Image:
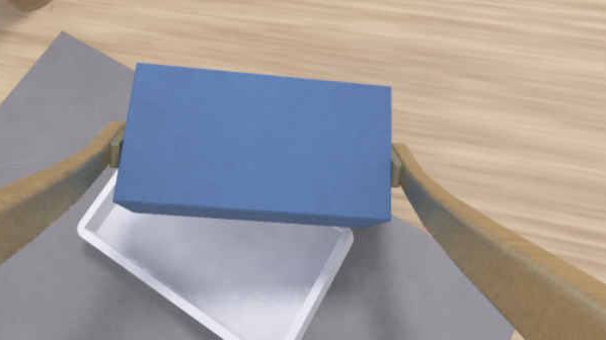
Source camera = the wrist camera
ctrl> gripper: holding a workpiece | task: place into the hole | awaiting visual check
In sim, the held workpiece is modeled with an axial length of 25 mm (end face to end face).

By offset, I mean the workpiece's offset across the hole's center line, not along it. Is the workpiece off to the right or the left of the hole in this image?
The right
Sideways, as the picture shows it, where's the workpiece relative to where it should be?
Too far right
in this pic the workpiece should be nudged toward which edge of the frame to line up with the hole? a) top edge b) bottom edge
b
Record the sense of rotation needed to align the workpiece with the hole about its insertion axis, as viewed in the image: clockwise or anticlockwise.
clockwise
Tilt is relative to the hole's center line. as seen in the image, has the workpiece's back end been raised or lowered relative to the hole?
it's been lowered.
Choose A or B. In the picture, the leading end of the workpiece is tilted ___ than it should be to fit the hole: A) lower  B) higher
B
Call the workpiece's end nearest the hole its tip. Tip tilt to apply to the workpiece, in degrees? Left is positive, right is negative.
-15°
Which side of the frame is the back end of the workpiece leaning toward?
Right
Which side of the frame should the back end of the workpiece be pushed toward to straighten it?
Left
